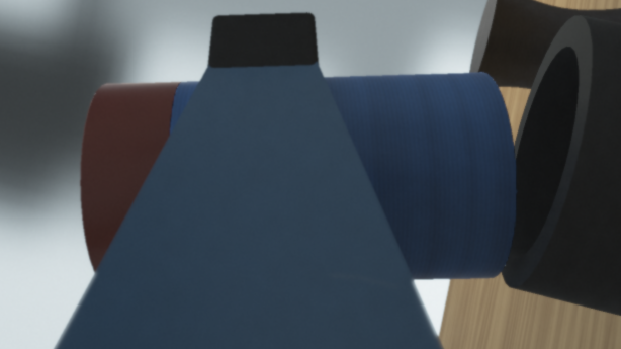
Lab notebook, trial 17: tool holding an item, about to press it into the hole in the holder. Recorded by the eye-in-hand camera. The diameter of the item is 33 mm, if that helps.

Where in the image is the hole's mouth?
(539, 152)

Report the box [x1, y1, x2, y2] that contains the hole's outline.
[507, 46, 578, 257]

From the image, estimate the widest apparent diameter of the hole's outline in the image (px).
217

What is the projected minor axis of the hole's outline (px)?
49

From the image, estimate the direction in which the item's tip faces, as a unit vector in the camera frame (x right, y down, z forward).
[1.00, -0.03, -0.01]

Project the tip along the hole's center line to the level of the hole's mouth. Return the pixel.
(527, 184)

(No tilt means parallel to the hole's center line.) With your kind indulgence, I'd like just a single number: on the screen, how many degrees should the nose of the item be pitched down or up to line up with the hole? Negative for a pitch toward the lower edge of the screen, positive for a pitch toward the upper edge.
-14.6°

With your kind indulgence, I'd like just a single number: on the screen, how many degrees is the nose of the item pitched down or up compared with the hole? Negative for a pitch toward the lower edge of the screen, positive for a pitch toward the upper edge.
+14.6°

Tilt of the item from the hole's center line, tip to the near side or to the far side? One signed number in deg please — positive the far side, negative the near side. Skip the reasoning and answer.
+7.7

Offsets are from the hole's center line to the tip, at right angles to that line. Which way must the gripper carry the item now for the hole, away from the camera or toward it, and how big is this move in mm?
Toward the camera, 2.5 mm.

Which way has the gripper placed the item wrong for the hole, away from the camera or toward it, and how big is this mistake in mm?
Away from the camera, 2.5 mm.
